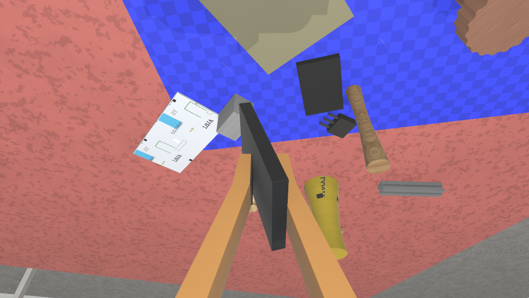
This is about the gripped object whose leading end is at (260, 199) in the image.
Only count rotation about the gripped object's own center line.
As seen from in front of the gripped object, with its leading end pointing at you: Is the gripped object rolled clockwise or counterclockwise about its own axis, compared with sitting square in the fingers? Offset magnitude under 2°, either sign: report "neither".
clockwise
